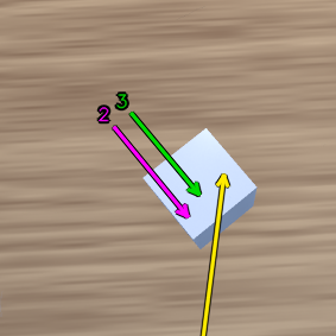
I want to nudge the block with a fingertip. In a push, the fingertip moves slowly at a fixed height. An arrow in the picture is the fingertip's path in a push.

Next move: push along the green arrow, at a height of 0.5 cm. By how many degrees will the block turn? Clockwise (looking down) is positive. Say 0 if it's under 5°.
0
